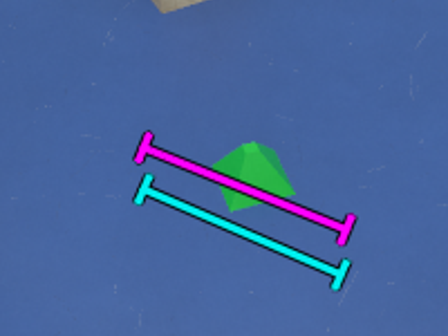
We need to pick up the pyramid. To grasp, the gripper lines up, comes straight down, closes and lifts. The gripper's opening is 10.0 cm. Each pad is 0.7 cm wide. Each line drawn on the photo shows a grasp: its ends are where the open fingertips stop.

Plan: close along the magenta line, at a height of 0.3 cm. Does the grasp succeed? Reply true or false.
false
